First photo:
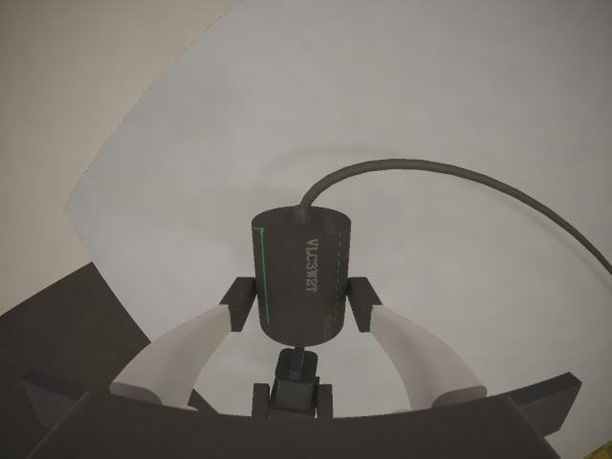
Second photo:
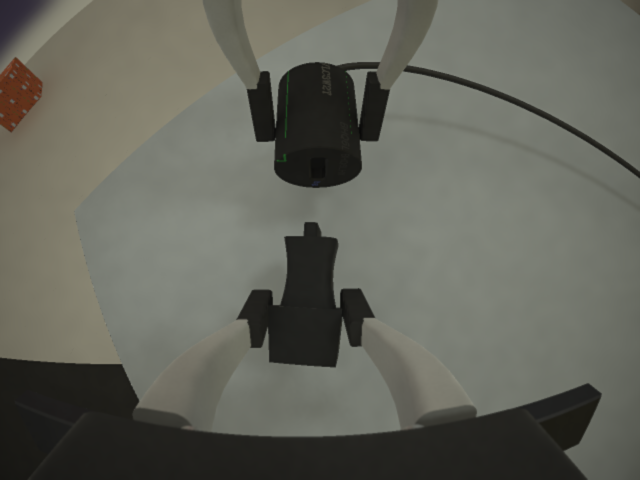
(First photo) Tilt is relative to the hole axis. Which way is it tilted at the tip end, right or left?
right
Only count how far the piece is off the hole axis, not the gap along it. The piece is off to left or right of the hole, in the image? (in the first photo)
Left
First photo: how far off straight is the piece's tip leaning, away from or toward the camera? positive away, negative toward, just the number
-4.6°
